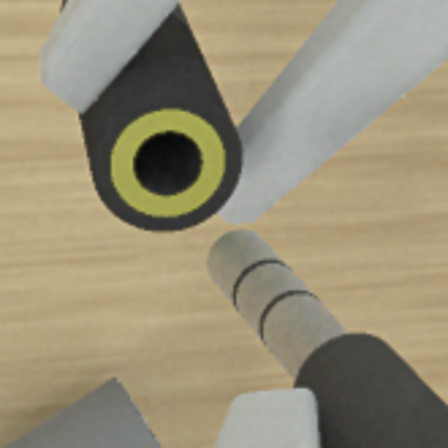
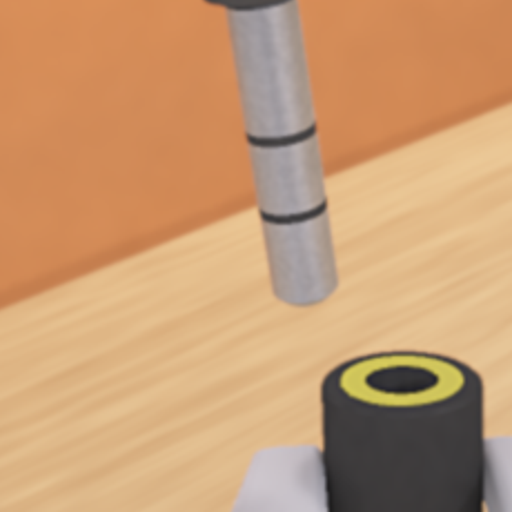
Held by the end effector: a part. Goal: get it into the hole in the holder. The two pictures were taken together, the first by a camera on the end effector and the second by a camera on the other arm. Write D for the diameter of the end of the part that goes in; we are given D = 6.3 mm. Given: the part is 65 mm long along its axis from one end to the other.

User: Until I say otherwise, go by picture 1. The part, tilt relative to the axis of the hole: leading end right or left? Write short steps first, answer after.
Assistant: Leading end at (234,255)
30 mm back along its center line: (347,387)
If it were straight, that would be at (289,403)
The difference has a component of 60.4 px right
At about 12.03 px/mm, that's 60.4 / 12.03 = 5.0 mm
Its rear end leans asin(5.0 / 30) = 10° that way, so its leading end points left
So: left
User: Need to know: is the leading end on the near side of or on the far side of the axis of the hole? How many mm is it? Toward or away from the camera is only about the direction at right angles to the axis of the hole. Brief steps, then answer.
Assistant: Picture 1: leading end at (234,255), hole at (168,163)
Picture 2: leading end at (307,295), hole at (401,380)
Let g be the gap along the axis, d the offset away from picture 1's camera, and s the offset to the right in picture 1
s ≈ 3.2 mm
In picture 1 it looks 10.7 mm out along the axis: 0.38 g + 0.93 d - 0.02 s = 10.7
In picture 2 it looks 8.0 mm out along the axis: 0.92 g + 0.18 d - 0.35 s = 8.0
Solving: g = 8.3 mm, d = 8.2 mm
So: far side, 8.2 mm
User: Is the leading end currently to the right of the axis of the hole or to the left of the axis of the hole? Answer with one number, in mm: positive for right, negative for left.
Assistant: 3.2
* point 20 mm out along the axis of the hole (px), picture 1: (193,243)
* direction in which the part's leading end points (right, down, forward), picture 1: [-0.37, -0.28, 0.89]
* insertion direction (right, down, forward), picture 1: [-0.21, -0.32, 0.93]
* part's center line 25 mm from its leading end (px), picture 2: (267,44)
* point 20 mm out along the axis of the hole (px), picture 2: (398,177)
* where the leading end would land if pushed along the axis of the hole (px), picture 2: (310,377)
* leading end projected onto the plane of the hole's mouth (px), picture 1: (222,222)
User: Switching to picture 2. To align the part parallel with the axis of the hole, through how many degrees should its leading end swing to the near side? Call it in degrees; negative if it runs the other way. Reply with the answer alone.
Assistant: 8
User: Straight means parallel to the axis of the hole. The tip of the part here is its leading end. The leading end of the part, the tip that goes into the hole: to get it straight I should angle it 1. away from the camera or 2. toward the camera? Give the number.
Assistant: 2
